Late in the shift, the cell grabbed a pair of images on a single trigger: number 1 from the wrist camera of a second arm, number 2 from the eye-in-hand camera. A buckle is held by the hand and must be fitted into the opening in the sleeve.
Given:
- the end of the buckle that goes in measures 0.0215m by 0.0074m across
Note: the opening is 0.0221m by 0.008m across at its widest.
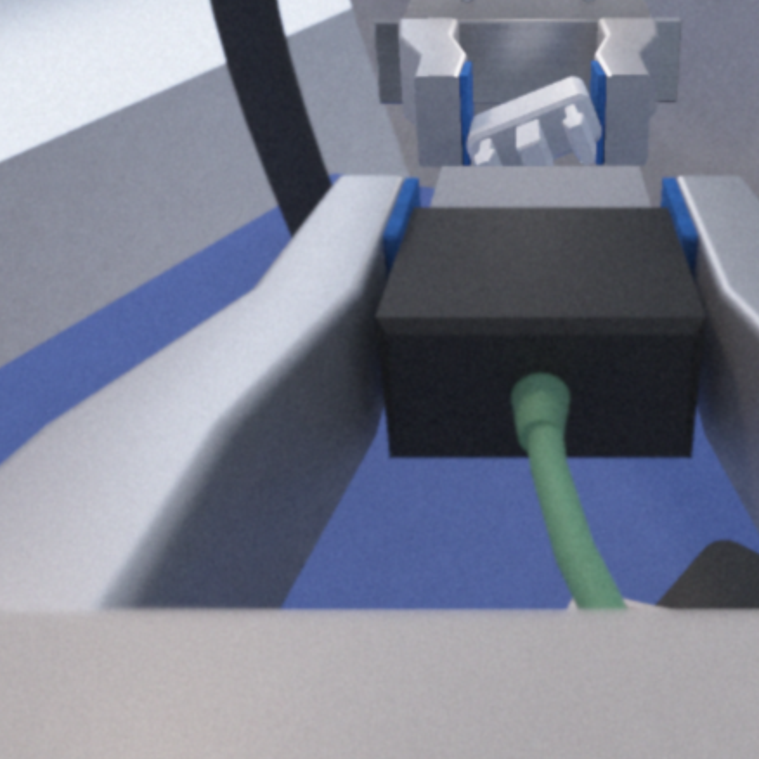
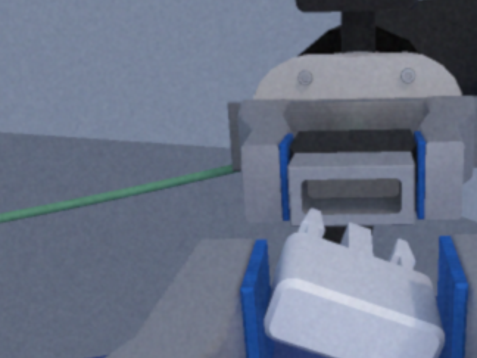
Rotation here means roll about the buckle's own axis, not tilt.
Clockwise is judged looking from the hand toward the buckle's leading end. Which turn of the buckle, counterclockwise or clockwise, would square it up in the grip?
counterclockwise
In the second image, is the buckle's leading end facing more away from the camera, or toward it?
away
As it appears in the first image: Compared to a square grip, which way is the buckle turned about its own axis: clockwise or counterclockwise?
counterclockwise
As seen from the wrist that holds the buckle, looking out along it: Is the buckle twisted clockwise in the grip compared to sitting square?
yes
